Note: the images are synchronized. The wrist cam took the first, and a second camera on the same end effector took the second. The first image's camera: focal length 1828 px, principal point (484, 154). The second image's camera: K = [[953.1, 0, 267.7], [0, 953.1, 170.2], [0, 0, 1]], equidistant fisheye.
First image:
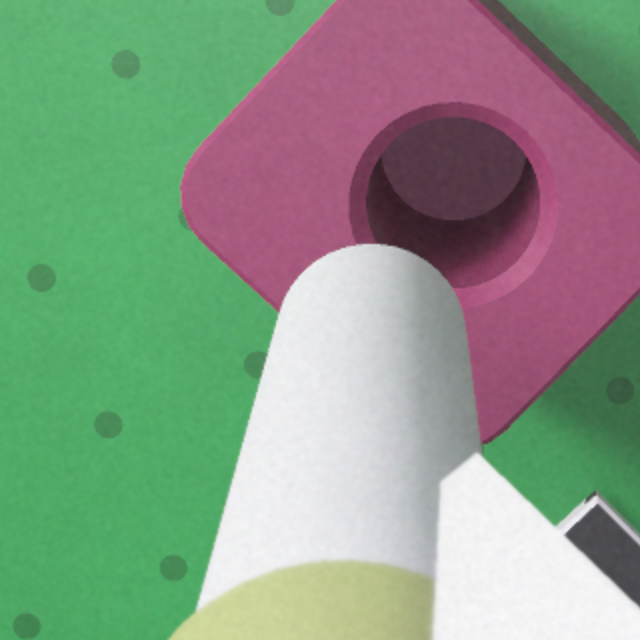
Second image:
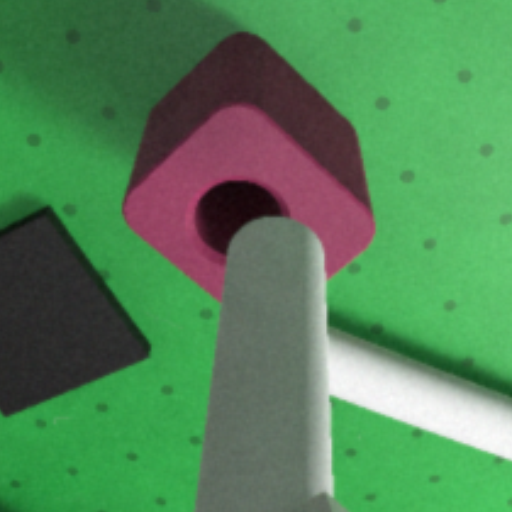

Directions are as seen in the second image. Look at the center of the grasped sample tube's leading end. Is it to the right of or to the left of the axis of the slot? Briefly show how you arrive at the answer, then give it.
Leading end at (275, 256), slot at (237, 223)
Gap along the axis ≈ 28.2 mm
Pushed straight in, it lands at (275, 192)
Its miss has a component of 36.6 px to the right
Scale that way ≈ 4.3 px/mm
Offset = 36.6 / 4.3 = 8.5 mm
So: Right
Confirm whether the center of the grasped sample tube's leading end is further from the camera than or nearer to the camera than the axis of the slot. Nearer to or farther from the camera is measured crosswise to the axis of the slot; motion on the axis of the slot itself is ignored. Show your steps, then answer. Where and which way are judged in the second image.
Leading end at (275, 256), slot at (237, 223)
Gap along the axis ≈ 28.2 mm
Pushed straight in, it lands at (275, 192)
Its miss has a component of 32.1 px nearer to the camera
Scale that way ≈ 3.77 px/mm
Offset = 32.1 / 3.77 = 8.5 mm
So: Nearer
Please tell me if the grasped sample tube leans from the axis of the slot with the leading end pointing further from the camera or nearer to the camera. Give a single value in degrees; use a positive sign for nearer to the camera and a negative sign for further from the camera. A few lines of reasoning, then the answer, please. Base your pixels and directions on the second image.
If it were straight, the grasped sample tube would be seen about 31° from end-on
It's seen about 31° from end-on
Its back end leans 31 - 31 = 0°
So: 0
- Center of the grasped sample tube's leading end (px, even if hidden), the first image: (371, 334)
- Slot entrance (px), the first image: (453, 206)
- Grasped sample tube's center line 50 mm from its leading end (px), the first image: (359, 499)
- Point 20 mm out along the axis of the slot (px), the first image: (453, 239)
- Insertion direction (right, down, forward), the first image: [-0.02, -0.15, 0.99]
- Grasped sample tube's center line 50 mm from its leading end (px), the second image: (268, 415)
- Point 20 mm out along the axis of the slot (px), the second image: (235, 268)
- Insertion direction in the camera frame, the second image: [0.00, -0.44, 0.90]
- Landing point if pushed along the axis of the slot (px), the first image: (382, 275)
